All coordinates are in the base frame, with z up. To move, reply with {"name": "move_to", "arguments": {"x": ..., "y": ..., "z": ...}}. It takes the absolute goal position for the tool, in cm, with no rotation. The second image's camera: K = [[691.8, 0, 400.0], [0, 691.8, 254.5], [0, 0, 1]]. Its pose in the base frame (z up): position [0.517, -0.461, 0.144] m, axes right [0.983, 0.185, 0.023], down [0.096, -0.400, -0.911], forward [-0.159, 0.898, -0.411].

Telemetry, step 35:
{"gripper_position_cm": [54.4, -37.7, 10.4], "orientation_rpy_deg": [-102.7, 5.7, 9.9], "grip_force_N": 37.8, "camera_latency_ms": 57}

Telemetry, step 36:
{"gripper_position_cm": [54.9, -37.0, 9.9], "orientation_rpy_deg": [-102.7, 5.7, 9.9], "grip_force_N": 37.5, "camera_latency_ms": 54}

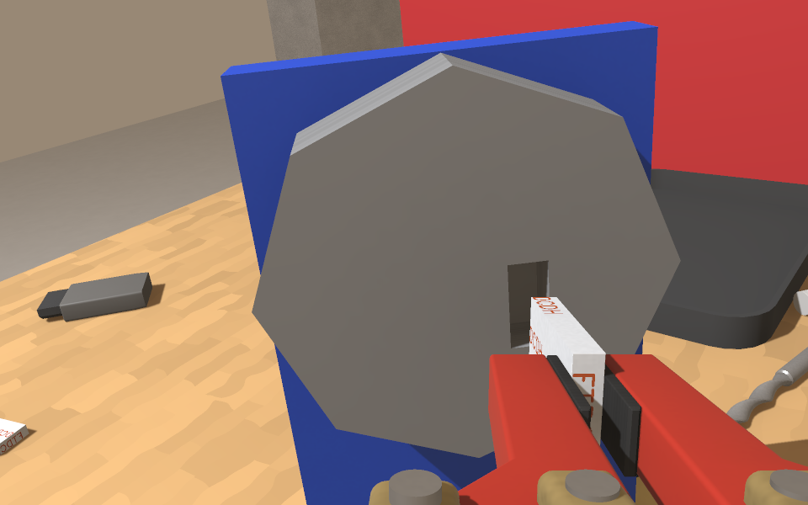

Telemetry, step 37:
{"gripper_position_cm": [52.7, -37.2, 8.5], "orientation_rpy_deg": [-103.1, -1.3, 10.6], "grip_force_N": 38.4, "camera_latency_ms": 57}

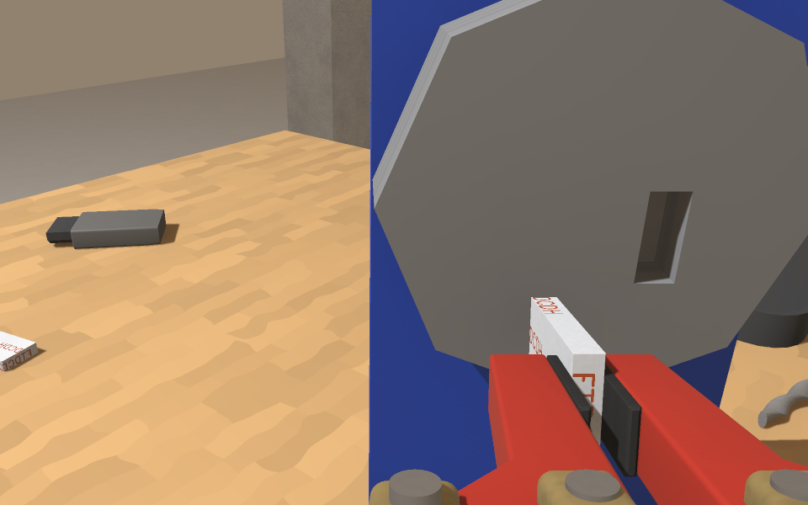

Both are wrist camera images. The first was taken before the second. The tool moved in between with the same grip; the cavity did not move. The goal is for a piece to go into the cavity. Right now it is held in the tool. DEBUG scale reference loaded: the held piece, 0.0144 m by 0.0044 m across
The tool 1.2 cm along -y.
{"name": "move_to", "arguments": {"x": 52.7, "y": -38.4, "z": 8.5}}
